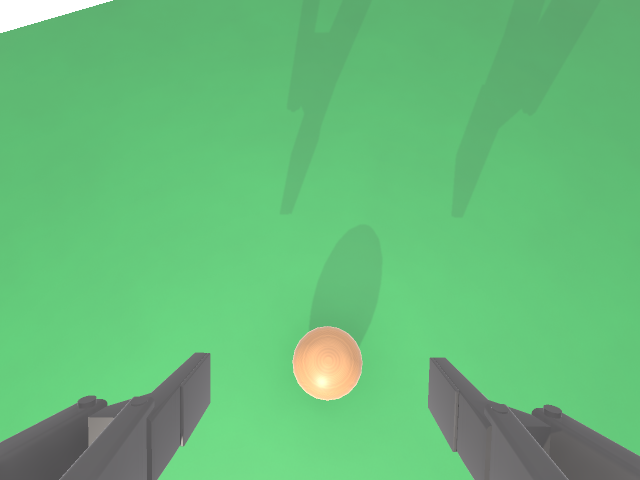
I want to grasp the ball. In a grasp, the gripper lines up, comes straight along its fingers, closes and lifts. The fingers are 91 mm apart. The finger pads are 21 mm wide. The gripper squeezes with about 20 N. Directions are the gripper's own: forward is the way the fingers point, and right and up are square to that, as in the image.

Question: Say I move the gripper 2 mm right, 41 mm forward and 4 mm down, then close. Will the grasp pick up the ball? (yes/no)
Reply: yes
